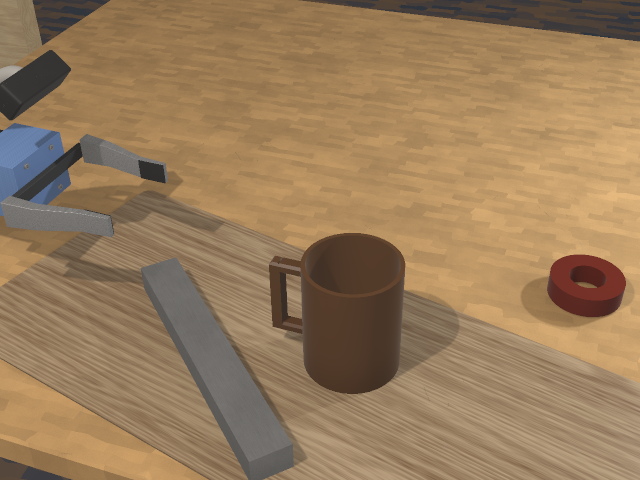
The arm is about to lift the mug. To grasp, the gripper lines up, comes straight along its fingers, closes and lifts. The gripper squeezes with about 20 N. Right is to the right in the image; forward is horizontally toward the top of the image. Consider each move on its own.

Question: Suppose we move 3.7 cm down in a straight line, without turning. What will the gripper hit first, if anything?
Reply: Nothing

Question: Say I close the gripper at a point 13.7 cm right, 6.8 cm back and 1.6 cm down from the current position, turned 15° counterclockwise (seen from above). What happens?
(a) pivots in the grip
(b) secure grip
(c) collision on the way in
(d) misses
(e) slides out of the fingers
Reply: b

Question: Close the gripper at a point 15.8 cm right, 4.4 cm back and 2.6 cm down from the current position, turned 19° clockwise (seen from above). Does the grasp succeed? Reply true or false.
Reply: false

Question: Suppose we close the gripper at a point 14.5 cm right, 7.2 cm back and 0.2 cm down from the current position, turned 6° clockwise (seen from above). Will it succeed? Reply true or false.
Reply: false

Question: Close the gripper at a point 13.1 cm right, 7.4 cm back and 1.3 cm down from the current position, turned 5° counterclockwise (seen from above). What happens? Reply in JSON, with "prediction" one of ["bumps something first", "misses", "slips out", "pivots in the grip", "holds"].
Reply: {"prediction": "holds"}

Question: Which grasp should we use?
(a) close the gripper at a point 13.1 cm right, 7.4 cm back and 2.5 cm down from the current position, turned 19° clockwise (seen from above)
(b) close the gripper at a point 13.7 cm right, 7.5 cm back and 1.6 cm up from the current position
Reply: (a)

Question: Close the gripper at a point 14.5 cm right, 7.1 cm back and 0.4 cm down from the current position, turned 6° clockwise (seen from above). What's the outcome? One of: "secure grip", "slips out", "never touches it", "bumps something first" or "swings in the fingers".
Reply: slips out

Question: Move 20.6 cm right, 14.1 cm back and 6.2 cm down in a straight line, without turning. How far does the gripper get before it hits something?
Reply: About 17.2 cm

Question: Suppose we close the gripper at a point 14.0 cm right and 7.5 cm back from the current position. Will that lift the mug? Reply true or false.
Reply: false

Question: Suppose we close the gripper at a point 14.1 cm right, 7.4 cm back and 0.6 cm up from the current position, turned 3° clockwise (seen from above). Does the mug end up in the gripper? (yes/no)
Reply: no
